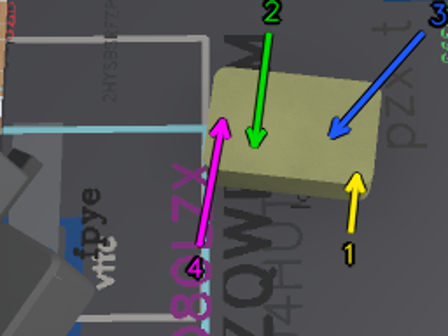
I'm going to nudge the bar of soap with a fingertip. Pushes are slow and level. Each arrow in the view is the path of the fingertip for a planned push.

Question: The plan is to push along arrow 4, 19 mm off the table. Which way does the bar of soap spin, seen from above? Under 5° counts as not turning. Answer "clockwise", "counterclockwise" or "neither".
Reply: clockwise
